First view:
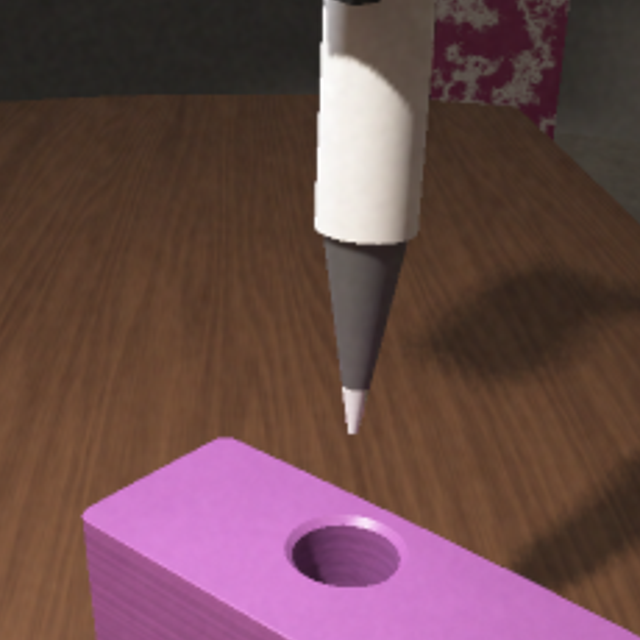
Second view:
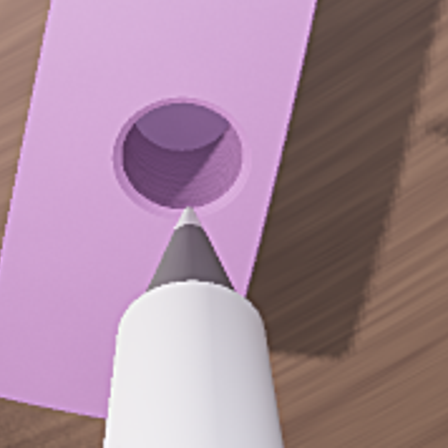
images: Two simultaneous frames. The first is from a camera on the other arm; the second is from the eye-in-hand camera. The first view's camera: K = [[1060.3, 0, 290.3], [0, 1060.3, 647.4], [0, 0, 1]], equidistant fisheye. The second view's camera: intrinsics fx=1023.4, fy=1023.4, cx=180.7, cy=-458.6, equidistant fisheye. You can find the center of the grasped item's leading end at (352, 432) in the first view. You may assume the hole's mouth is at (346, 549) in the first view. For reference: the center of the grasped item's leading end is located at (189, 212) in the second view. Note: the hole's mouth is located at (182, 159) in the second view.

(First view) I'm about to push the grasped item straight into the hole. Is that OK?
Yes. It's lined up and straight, so slide it straight in.
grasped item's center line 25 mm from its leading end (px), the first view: (360, 317)
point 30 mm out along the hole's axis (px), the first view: (355, 426)
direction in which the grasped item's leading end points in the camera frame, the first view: [-0.03, 0.75, 0.66]
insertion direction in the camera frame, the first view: [-0.03, 0.75, 0.66]
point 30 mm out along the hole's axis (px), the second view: (182, 222)
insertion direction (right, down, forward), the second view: [0.00, 0.23, 0.97]
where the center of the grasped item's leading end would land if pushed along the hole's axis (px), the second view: (188, 155)
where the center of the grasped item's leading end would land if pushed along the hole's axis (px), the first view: (344, 545)
